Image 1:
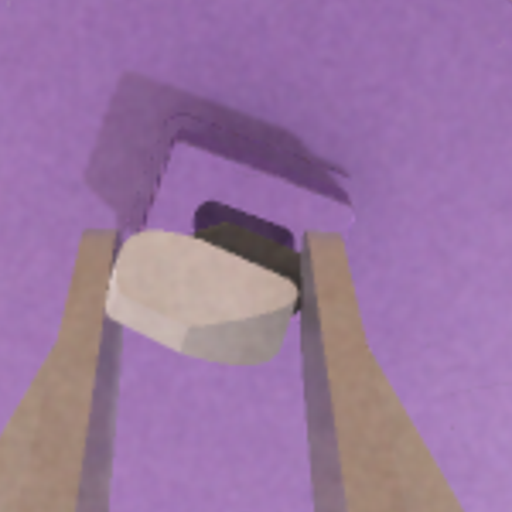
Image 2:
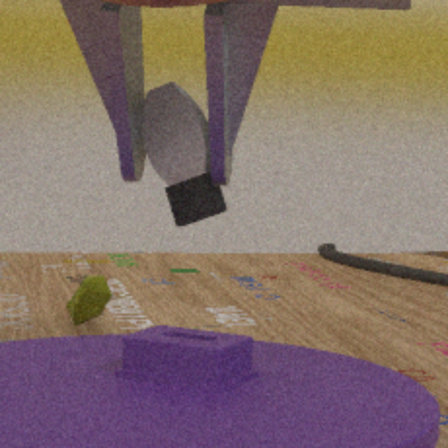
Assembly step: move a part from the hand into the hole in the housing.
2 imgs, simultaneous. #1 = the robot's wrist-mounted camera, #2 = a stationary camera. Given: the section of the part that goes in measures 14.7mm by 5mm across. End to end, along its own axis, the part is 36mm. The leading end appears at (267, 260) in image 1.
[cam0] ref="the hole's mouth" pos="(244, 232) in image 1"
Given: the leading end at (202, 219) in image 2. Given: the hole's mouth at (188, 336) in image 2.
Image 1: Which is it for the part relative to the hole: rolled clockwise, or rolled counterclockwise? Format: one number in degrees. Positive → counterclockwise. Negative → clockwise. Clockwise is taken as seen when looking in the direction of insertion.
3

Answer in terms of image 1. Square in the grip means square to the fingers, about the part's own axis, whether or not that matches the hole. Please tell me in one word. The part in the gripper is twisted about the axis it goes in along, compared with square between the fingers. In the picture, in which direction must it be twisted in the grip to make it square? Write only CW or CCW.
CCW

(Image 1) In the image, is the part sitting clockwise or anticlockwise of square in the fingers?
clockwise

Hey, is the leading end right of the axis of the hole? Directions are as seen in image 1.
yes

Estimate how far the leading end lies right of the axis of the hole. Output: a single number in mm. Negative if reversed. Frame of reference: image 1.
3

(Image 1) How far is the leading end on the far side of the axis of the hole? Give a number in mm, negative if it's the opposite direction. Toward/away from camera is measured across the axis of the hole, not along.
-5

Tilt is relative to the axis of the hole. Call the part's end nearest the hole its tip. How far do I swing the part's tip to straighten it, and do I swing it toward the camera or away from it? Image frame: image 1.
11°, toward the camera

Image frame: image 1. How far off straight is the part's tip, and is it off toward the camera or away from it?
11°, away from the camera

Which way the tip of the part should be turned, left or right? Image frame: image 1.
It should be turned to the left.
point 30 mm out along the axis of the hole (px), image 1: (251, 307)
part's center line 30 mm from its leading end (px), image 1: (174, 308)
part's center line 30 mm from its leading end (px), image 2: (168, 109)
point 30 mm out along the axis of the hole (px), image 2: (191, 221)
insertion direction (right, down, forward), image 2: [-0.04, 0.99, 0.15]
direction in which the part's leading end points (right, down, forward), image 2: [0.30, 0.96, -0.02]
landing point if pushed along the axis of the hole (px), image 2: (199, 332)
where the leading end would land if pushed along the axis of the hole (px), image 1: (256, 194)

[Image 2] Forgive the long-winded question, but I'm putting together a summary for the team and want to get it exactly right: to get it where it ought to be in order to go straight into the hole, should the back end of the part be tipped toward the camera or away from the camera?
Toward

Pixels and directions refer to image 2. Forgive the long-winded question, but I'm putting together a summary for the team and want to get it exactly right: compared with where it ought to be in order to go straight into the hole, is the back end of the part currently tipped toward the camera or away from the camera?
Away

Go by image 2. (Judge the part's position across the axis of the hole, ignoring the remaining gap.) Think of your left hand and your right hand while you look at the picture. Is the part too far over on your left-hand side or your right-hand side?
It's too far over on the right-hand side.

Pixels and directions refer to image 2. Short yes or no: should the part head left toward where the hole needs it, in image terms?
Yes
